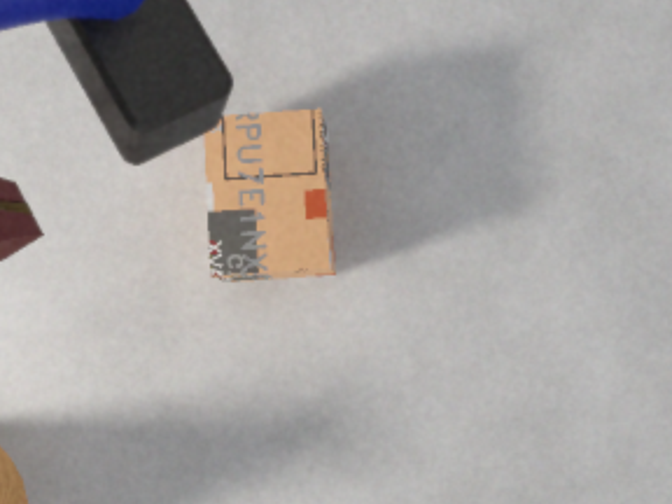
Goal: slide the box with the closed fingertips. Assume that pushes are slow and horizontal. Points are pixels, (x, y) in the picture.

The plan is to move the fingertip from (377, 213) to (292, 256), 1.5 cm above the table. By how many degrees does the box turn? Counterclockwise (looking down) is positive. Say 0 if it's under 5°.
-44
